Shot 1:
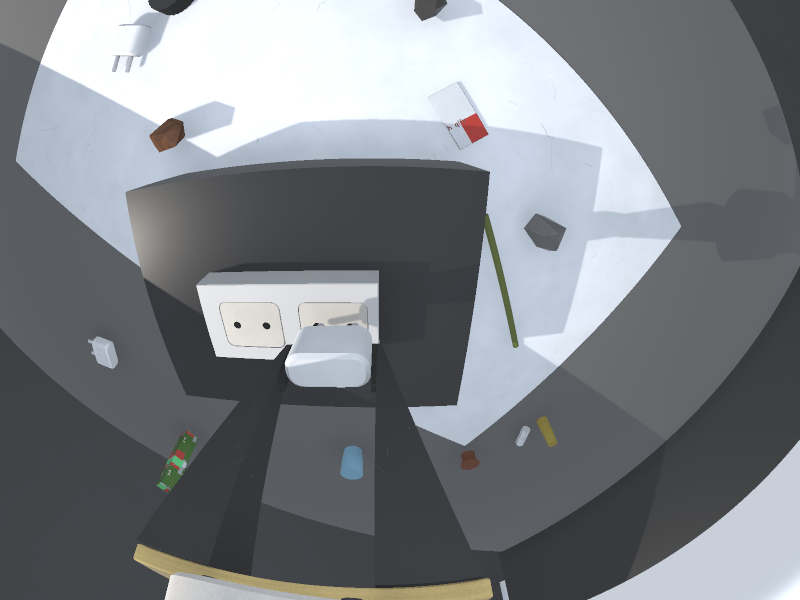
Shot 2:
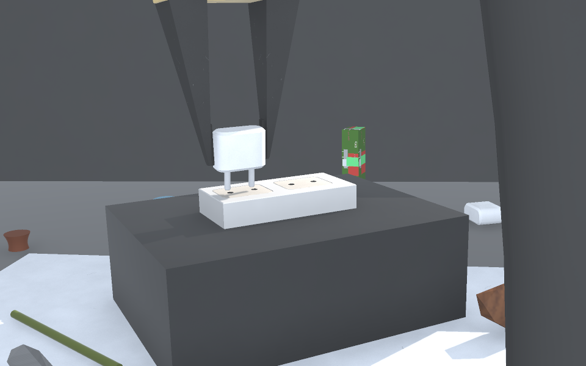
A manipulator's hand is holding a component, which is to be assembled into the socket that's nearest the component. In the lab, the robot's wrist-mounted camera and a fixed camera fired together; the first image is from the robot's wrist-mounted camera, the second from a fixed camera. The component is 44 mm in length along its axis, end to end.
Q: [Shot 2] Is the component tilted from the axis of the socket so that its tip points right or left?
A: left
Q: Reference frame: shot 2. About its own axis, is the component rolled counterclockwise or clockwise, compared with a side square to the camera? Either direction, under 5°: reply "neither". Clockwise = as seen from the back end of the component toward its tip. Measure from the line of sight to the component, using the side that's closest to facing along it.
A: counterclockwise
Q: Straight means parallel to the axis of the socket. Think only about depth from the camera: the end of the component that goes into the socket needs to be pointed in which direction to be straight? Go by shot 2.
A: Toward the camera
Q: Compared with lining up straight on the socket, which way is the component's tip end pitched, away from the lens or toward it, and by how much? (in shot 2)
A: Away from the lens, 4.1°
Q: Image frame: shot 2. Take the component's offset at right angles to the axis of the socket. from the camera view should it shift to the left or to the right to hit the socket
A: to the right
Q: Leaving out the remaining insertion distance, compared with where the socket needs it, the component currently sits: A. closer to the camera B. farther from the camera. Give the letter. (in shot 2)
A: A
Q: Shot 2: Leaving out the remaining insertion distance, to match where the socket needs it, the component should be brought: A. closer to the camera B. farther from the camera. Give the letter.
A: B
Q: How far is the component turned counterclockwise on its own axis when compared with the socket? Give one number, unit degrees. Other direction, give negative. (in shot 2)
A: 1.5
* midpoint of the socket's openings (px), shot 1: (333, 326)
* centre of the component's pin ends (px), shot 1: (338, 326)
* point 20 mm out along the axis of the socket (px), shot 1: (328, 347)
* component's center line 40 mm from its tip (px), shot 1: (327, 368)
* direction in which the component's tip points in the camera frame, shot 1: [-0.05, -0.40, 0.92]
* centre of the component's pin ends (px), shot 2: (239, 188)
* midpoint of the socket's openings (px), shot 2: (242, 190)
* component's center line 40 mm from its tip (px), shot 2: (239, 134)
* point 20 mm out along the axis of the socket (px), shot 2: (241, 164)
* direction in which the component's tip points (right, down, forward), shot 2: [-0.01, 0.96, 0.29]
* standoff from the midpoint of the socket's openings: 3.1 mm
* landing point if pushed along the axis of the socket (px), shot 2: (239, 192)
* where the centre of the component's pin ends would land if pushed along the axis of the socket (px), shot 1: (338, 323)
